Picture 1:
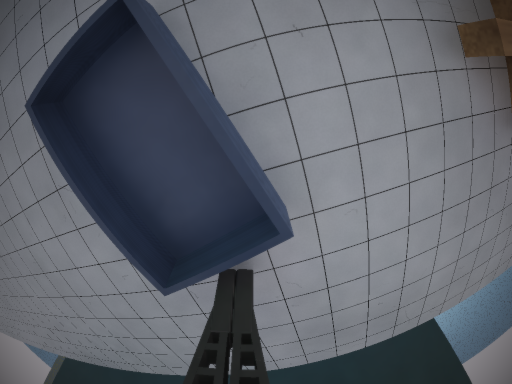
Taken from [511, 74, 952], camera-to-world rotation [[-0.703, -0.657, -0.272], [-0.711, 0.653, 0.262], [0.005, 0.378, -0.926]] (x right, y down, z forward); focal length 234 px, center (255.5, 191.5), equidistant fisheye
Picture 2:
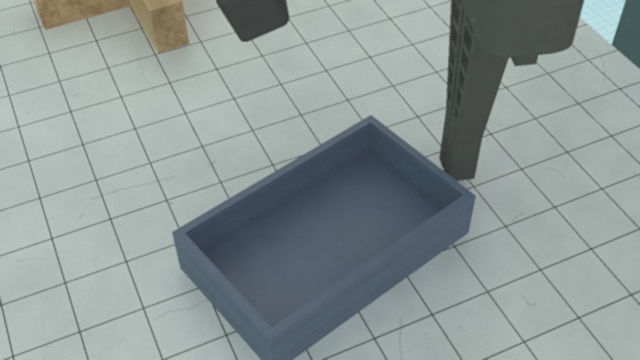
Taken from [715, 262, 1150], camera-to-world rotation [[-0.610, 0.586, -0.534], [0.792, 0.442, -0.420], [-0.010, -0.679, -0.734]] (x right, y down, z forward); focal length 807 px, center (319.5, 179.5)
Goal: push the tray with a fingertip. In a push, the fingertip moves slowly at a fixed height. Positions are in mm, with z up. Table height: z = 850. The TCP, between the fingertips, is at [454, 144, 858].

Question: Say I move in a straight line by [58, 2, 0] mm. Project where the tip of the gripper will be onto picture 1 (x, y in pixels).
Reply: [147, 212]

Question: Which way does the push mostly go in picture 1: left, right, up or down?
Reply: left

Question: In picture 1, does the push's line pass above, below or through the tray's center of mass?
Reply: Below it

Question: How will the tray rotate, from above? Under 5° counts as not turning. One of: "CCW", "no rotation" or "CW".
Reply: CW
